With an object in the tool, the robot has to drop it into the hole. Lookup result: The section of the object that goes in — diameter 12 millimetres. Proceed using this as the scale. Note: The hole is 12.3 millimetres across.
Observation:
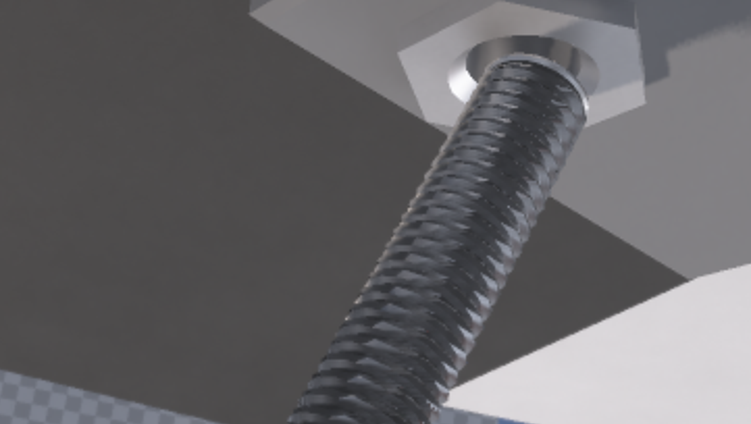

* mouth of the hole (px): (522, 78)
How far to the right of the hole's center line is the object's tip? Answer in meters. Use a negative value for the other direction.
0.0015
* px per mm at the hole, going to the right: 9.5
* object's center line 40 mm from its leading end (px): (373, 400)
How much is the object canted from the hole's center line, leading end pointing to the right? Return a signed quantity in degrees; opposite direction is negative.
21
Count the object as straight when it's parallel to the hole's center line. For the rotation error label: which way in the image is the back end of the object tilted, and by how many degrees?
Left, 21°
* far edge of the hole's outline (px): (522, 109)
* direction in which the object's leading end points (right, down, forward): [0.48, -0.73, 0.48]
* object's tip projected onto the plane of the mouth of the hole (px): (537, 74)
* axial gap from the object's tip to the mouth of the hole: 0.0022 m
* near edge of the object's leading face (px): (541, 54)
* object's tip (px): (537, 91)
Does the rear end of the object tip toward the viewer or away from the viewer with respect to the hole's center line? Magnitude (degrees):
toward, 10°
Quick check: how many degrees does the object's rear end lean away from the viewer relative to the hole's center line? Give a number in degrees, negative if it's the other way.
-10
